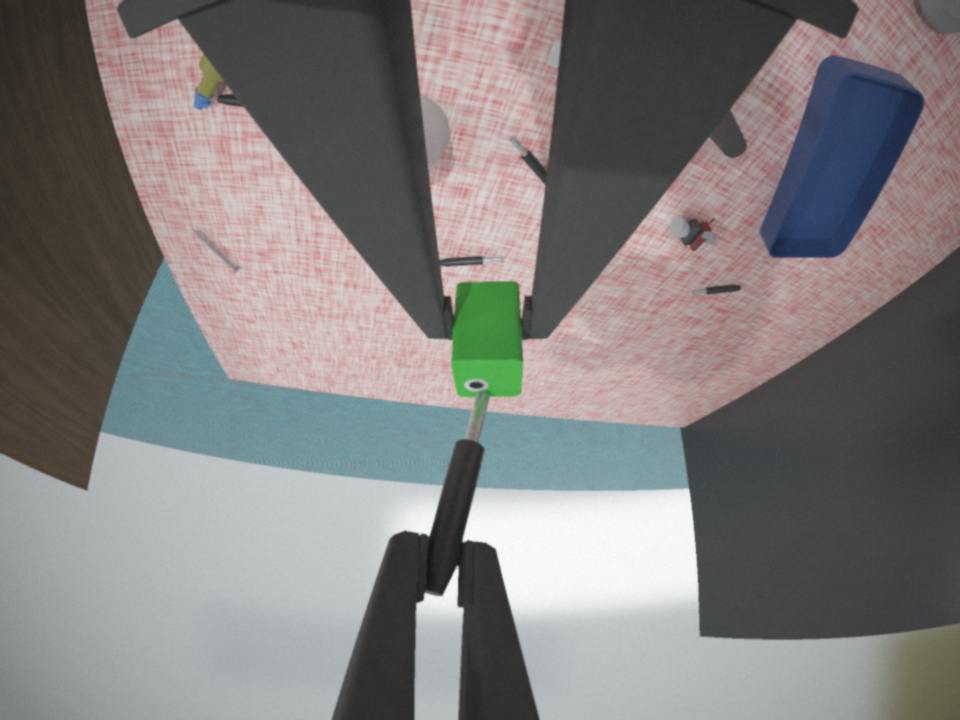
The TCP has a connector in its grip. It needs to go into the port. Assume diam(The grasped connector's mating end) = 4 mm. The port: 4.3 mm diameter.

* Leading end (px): (483, 395)
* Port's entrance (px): (476, 385)
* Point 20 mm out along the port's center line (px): (475, 451)
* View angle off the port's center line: 60 degrees
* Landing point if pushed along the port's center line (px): (483, 391)

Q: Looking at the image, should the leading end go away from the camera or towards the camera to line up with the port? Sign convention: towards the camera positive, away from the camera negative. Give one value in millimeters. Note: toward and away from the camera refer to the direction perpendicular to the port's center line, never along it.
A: +3.8

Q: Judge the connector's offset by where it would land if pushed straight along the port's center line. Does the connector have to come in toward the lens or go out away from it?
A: in

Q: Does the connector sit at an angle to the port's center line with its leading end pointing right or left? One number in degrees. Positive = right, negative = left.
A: +11

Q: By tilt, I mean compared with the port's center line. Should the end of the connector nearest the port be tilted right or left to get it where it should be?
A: left

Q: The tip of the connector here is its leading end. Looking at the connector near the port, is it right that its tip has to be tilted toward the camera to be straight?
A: Yes
